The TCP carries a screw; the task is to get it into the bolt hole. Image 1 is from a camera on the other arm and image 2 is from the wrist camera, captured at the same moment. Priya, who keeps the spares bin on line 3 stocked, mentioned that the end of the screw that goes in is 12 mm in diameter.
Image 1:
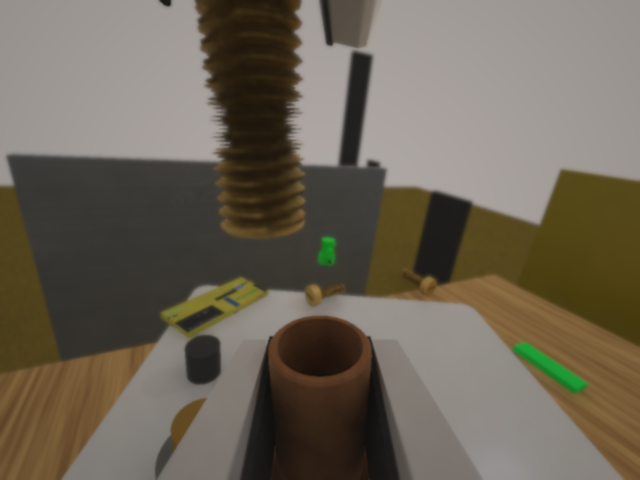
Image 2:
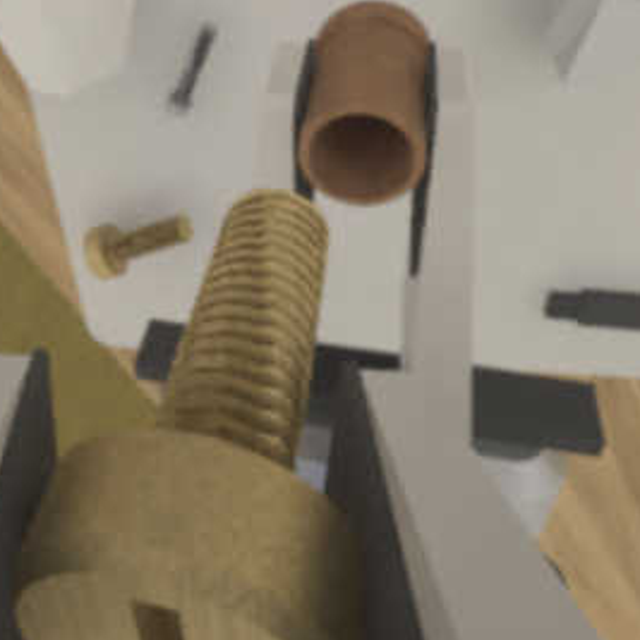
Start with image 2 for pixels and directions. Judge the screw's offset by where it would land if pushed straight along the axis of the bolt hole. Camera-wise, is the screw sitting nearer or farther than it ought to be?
nearer
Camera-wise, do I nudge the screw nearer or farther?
farther
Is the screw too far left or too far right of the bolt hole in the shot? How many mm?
Left, 8.2 mm
